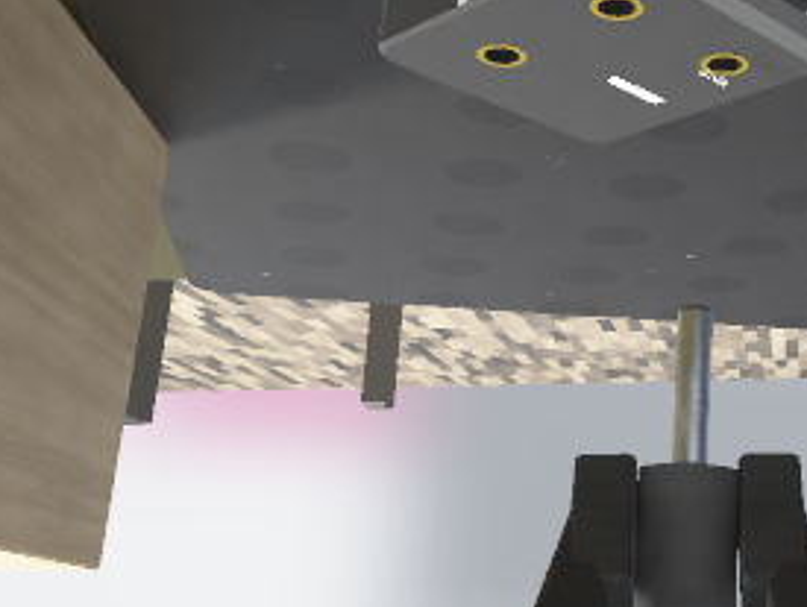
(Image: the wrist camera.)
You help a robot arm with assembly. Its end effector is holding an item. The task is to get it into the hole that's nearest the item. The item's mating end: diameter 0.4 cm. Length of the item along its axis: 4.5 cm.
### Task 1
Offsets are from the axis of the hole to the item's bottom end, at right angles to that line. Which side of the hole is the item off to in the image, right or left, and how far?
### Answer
Left, 3 mm

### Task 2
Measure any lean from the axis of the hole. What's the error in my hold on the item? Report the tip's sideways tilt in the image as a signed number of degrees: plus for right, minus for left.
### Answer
2.1°

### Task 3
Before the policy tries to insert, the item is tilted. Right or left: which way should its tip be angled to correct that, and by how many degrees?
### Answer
Left, 2.1 degrees
